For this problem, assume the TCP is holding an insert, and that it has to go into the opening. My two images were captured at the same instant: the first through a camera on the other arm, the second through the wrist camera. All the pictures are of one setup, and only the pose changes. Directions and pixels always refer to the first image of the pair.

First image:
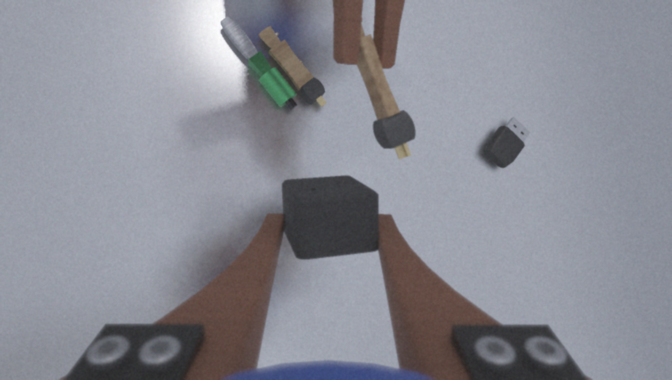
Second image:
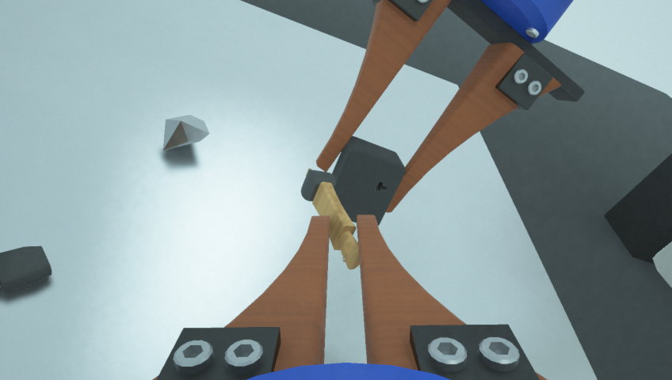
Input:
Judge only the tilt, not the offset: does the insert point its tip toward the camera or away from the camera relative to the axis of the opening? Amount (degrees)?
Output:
0°
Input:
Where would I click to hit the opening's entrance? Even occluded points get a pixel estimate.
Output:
(310, 189)
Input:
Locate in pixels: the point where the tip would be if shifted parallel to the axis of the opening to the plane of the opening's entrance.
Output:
(404, 180)
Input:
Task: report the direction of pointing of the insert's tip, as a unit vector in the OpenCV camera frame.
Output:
[0.38, 0.91, 0.17]

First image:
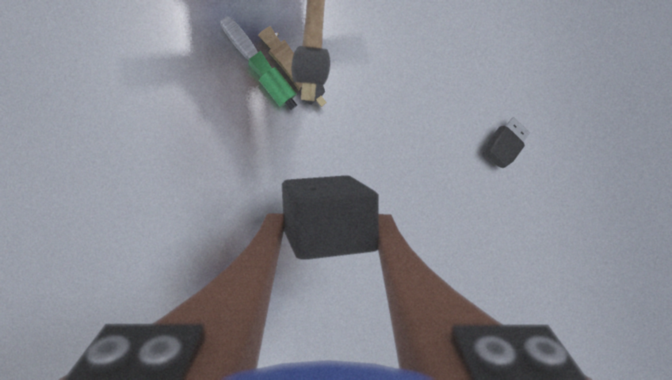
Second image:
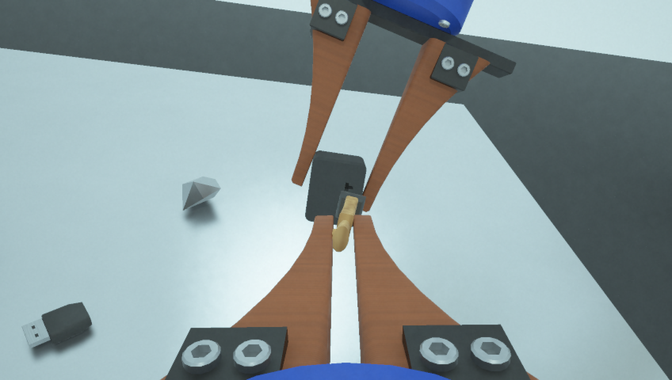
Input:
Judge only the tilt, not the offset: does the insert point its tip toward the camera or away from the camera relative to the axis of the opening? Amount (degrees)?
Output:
away, 1°
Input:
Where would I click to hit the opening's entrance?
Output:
(310, 189)
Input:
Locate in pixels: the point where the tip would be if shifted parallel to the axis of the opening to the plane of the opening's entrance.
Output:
(310, 190)
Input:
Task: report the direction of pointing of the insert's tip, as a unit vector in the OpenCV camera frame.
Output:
[-0.10, 0.97, 0.22]

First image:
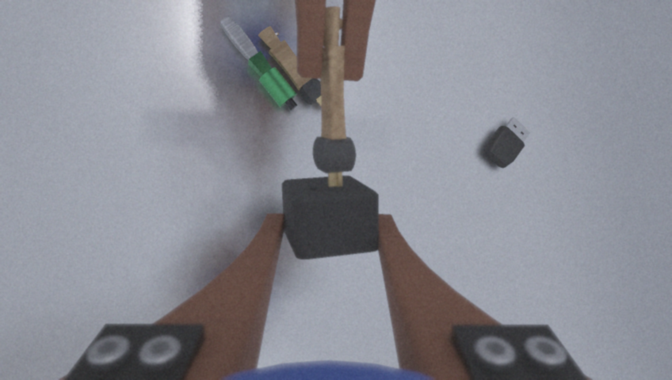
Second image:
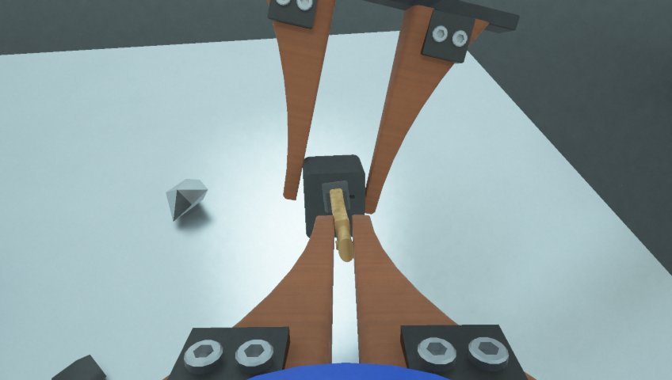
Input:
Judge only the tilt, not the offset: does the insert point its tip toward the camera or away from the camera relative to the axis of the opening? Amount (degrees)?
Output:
away, 1°
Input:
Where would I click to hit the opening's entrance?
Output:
(310, 189)
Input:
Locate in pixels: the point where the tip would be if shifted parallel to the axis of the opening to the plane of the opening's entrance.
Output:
(334, 191)
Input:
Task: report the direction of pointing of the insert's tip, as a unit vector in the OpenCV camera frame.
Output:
[0.02, 0.97, 0.22]
